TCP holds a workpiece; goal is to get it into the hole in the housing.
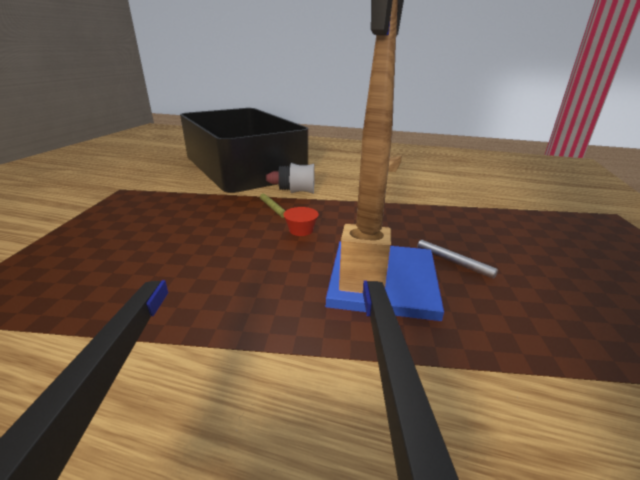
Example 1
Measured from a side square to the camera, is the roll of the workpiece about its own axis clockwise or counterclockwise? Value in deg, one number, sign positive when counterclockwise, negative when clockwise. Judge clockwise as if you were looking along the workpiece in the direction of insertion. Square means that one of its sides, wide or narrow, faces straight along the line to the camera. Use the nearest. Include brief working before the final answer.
Across its lower end, its midline runs from (361, 230) to (375, 234)
Square to the camera, that would run from (360, 231) to (376, 232)
So it's rolled about 19° clockwise
So: -19

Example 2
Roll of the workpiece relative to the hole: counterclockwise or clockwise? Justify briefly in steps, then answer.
Across its lower end, its midline runs from (361, 230) to (375, 234)
Matched to the hole, that would run from (360, 231) to (376, 232)
So it's rolled about 19° clockwise
So: Clockwise

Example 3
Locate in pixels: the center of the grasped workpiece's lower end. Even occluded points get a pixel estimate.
(368, 232)

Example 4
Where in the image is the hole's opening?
(366, 234)

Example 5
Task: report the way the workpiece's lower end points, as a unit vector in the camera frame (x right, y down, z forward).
[-0.01, 0.87, 0.49]

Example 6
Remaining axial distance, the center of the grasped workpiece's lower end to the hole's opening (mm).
0.2 mm

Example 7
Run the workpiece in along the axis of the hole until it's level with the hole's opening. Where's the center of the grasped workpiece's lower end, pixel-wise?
(368, 232)

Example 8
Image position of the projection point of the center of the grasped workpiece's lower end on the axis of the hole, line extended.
(366, 233)
